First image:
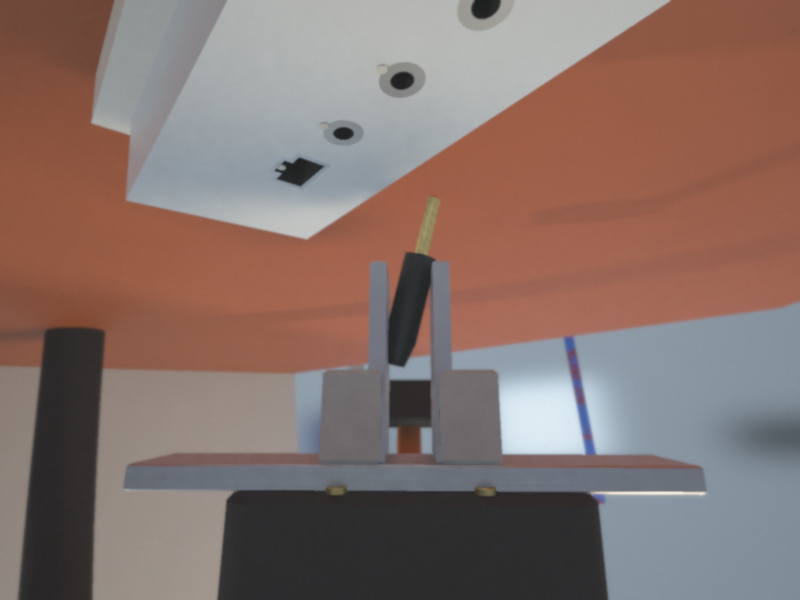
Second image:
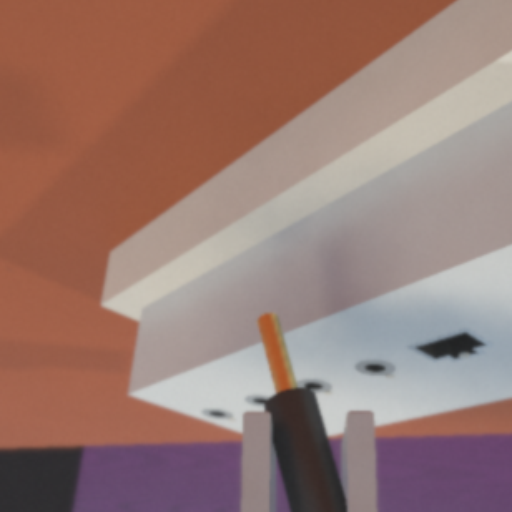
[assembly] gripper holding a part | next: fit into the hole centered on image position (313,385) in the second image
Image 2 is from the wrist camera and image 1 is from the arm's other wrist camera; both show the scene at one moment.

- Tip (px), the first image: (434, 197)
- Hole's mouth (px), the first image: (402, 80)
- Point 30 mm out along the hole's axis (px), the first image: (418, 224)
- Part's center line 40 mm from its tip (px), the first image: (402, 331)
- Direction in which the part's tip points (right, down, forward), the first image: [0.24, -0.97, 0.07]
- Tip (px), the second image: (267, 317)
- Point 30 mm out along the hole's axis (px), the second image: (302, 506)
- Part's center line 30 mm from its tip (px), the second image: (306, 464)
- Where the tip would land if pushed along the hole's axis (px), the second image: (269, 299)
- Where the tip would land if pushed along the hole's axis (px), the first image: (433, 186)

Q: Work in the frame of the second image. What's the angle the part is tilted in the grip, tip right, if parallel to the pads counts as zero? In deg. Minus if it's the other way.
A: -14

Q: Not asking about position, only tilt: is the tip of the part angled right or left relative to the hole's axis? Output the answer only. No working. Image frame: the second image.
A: Left

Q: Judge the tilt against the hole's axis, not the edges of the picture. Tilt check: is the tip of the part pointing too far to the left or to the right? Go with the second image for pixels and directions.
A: left

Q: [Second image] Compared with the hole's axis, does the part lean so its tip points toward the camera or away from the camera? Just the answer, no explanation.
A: Away

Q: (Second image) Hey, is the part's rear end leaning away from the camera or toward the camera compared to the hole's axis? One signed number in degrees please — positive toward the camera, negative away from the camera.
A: 10

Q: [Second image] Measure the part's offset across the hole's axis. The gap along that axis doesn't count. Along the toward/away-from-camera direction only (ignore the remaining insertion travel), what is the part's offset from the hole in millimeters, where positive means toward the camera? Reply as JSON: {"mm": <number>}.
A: {"mm": 42}
